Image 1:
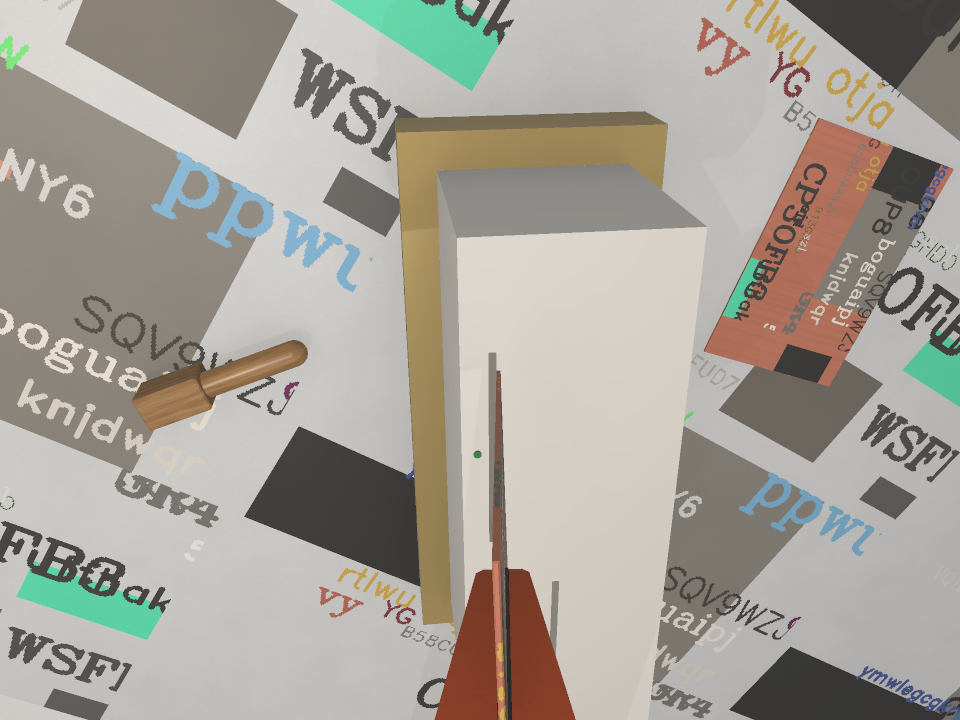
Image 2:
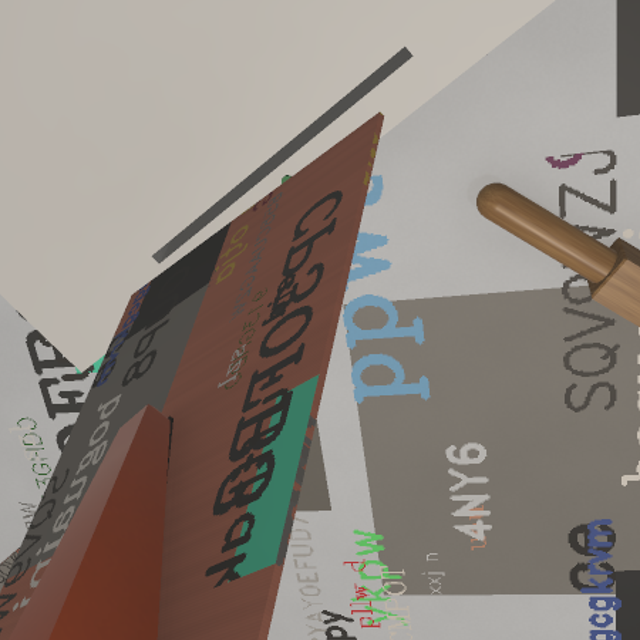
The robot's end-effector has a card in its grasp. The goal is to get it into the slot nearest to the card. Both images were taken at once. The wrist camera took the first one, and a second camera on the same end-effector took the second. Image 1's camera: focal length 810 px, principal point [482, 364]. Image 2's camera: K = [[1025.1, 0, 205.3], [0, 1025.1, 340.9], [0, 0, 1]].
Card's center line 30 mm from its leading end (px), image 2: [193, 355]

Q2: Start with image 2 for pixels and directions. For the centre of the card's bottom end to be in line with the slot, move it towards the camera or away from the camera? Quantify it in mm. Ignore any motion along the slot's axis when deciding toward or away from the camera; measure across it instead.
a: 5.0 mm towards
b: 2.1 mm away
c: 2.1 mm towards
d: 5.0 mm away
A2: c

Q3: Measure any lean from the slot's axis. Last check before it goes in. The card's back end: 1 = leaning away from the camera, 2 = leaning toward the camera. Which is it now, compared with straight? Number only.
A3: 1

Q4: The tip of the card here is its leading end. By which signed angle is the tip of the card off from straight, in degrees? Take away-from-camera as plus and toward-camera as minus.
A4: -14°
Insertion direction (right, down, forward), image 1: [-0.12, -0.44, 0.89]
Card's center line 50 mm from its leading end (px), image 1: [503, 603]
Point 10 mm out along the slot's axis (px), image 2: [263, 186]
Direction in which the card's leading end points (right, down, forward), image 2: [0.24, -0.69, 0.69]

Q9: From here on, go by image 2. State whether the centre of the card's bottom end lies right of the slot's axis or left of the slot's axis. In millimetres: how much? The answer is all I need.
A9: Left, 1.1 mm

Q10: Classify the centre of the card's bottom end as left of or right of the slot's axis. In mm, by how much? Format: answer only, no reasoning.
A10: Left, 1.1 mm
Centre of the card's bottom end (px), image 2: [244, 214]
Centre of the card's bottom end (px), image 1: [502, 485]
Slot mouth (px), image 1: [492, 452]
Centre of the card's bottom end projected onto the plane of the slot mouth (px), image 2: [261, 172]
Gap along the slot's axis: 17.3 mm
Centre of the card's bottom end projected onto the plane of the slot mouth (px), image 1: [492, 444]
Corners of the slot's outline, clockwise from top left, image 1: [488, 354], [496, 353], [496, 540], [489, 540]

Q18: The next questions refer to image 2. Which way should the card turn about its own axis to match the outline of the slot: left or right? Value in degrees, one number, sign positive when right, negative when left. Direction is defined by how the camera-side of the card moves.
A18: 1
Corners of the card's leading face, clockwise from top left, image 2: [137, 290], [372, 116], [376, 121], [141, 293]
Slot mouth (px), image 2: [272, 163]
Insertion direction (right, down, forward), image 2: [0.19, -0.50, 0.85]

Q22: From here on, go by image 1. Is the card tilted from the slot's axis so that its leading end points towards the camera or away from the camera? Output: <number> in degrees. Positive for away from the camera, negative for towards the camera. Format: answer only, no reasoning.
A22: 13
